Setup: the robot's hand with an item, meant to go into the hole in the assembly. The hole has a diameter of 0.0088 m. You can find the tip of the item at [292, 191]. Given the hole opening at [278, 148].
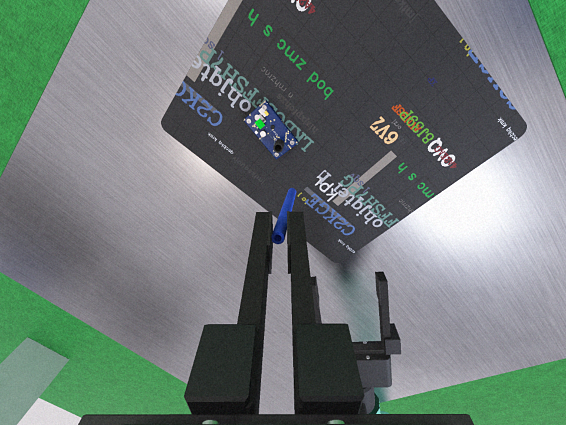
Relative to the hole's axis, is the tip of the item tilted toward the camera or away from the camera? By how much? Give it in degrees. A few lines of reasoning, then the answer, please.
Tip at [292, 191]
50 mm back along its center line: [287, 206]
If it were straight, that would be at [286, 219]
The difference has a component of 11.5 px toward the camera
At about 1.01 px/mm, that's 11.5 / 1.01 = 11.4 mm
Its back end leans asin(11.4 / 50) = 13° that way, so its tip points away from the camera
Answer: Away, 13 degrees
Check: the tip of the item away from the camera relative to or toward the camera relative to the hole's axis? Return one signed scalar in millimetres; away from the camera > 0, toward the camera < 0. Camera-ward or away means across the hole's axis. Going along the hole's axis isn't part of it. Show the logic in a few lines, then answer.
Tip at [292, 191], hole at [278, 148]
Gap along the axis ≈ 76.2 mm
Pushed straight in, it lands at [297, 163]
Its miss has a component of 9.4 px away from the camera
Scale that way ≈ 0.78 px/mm
Offset = 9.4 / 0.78 = 12.1 mm
Answer: 12.1
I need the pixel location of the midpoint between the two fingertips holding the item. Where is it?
[279, 224]
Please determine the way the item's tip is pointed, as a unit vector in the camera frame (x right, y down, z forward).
[0.11, -0.31, 0.94]
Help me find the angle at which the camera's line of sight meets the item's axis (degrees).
14 degrees
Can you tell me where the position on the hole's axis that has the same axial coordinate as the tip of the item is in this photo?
[267, 173]
